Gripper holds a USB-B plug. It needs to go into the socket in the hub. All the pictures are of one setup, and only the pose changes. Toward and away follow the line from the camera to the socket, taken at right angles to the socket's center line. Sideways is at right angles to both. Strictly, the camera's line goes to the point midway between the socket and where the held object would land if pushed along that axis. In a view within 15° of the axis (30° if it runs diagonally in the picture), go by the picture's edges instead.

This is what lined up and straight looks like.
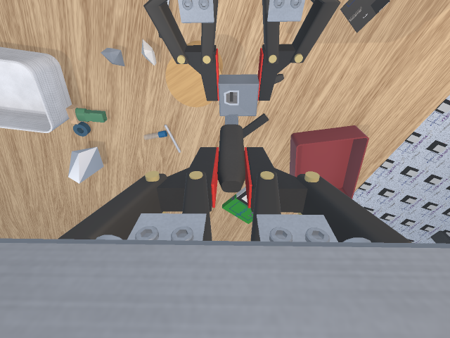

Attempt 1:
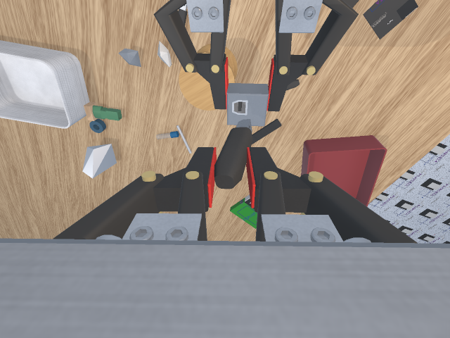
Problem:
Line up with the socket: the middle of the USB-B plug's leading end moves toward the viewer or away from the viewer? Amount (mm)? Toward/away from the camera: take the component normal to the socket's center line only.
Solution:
Away, 0.1 mm
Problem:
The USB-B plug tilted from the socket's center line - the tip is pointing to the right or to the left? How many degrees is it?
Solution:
Right, 8°
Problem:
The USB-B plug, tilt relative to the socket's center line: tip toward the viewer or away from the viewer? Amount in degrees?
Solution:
Away, 6°
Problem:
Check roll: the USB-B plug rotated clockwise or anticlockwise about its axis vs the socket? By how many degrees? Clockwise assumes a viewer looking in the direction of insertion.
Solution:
Anticlockwise, 12°
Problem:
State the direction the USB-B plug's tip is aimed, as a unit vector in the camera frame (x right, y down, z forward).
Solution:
[0.24, -0.59, 0.77]

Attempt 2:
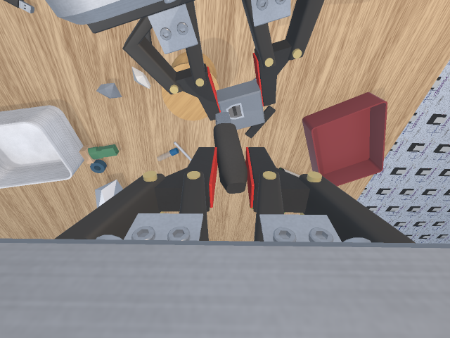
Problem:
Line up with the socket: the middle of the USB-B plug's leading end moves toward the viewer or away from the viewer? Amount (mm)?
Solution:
Away, 5.7 mm
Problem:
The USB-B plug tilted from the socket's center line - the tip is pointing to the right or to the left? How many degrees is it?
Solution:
Left, 2°
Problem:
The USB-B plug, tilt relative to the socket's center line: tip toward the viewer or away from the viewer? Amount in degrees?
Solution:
Toward, 3°
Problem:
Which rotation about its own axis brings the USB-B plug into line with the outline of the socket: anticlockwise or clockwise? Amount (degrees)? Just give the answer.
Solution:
Anticlockwise, 18°
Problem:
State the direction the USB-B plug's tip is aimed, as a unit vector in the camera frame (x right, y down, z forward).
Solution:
[-0.13, -0.72, 0.68]

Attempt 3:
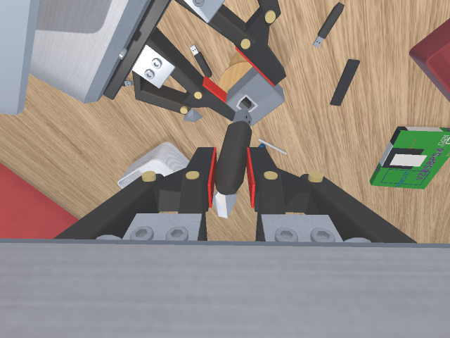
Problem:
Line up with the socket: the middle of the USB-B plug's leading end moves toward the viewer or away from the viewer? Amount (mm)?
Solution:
Away, 1.2 mm
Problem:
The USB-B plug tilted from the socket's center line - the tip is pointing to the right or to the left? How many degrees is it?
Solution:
Right, 6°
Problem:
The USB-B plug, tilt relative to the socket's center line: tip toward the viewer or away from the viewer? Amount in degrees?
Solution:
Toward, 5°
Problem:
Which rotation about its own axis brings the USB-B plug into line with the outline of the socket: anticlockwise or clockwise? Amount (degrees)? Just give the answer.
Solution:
Anticlockwise, 19°
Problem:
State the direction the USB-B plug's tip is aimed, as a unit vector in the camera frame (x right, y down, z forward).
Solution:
[0.20, -0.77, 0.61]

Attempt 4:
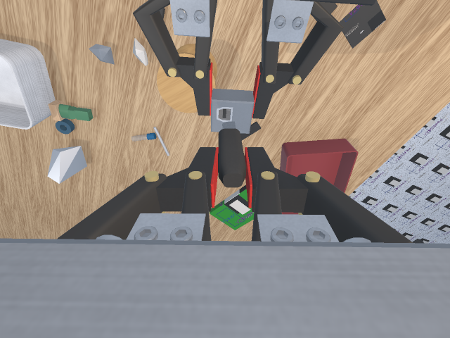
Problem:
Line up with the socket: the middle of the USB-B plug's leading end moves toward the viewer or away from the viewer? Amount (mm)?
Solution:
Toward, 1.1 mm
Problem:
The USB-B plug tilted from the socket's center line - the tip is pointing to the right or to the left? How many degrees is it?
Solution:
Left, 2°
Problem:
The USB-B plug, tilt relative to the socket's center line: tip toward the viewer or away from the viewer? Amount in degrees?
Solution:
Away, 10°
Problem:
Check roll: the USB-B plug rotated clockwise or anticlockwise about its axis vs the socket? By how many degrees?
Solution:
Anticlockwise, 4°
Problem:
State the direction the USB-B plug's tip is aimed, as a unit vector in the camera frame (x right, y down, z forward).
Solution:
[-0.03, -0.56, 0.83]

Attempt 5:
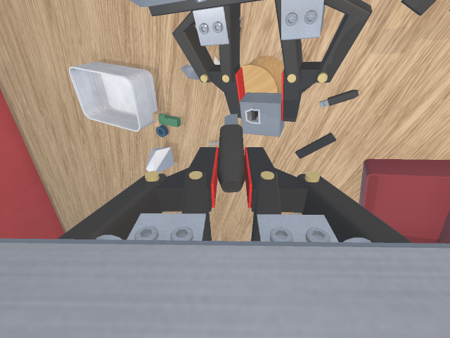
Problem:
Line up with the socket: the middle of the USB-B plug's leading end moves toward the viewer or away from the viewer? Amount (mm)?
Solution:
Away, 2.8 mm
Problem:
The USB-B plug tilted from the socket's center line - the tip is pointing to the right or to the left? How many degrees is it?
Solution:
Left, 19°
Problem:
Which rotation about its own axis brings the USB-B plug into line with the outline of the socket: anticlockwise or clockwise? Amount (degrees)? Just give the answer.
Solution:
Anticlockwise, 3°
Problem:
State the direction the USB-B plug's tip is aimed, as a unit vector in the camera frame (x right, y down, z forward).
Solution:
[0.02, -0.69, 0.72]
